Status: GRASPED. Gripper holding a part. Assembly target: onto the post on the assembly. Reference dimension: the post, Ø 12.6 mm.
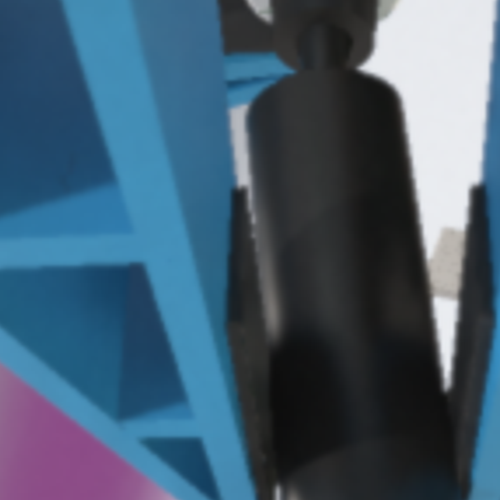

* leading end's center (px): (324, 113)
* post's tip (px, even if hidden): (323, 84)
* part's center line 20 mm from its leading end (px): (344, 283)
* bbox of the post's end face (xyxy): [306, 72, 341, 95]
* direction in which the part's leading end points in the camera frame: [-0.11, -0.95, 0.30]
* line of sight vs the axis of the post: 48°
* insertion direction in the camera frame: [-0.01, -0.92, 0.40]
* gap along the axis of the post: 5.8 mm
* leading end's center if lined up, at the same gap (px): (323, 125)
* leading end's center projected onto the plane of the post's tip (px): (324, 71)
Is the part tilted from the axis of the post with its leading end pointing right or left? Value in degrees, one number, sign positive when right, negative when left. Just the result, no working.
-6
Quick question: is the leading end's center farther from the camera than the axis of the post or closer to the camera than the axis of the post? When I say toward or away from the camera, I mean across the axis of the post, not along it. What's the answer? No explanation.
closer
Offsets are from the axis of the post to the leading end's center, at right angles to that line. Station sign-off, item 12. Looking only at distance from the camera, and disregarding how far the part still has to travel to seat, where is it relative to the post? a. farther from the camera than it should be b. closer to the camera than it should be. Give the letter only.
b
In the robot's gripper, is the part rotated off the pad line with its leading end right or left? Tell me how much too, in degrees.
6° left
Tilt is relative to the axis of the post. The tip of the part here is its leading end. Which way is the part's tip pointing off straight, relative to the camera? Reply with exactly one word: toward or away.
toward
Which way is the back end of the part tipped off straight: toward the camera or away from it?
The back end is tipped away from the camera.
